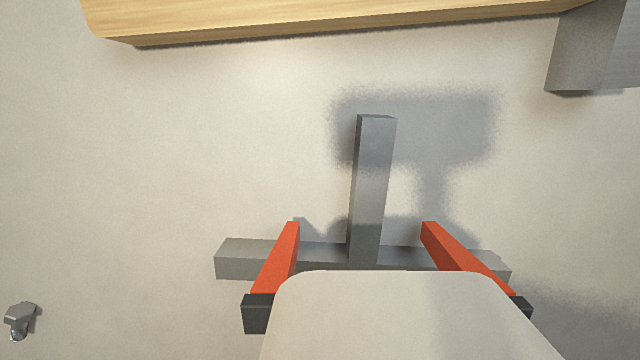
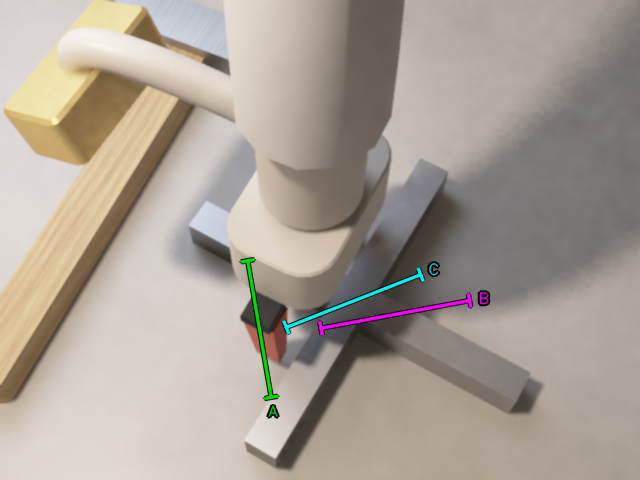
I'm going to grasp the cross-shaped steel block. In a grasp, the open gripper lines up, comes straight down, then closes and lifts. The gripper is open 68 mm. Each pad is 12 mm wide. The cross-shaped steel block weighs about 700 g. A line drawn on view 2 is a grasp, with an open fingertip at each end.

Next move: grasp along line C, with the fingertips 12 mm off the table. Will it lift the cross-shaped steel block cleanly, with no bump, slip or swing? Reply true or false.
true
